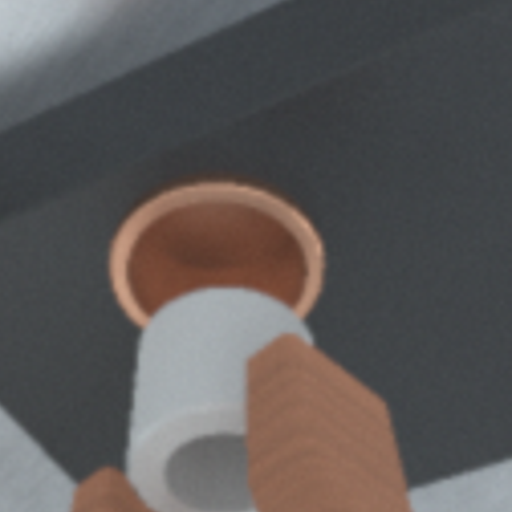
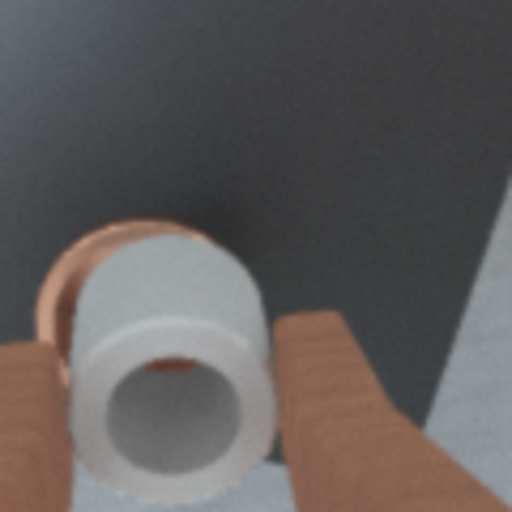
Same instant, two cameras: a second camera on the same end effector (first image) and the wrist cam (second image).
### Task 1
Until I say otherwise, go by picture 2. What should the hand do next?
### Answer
Tilt the held part's tail end 2 degrees towards the camera, pivoting on its leading end. Move the held part 3.7 mm left and 6.0 mm away from the camera. Then guide it straight in.
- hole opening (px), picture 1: (217, 275)
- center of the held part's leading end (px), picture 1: (226, 356)
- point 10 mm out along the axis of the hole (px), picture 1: (217, 317)
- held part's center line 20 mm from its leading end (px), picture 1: (225, 449)
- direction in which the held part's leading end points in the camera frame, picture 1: [-0.02, -0.71, 0.71]
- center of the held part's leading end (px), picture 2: (169, 320)
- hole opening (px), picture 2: (145, 324)
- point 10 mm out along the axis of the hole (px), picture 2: (145, 354)
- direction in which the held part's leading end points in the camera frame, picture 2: [-0.06, -0.31, 0.95]
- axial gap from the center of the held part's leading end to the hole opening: 11.4 mm
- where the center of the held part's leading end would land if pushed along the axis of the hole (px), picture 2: (166, 288)
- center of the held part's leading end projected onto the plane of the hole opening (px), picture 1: (226, 308)
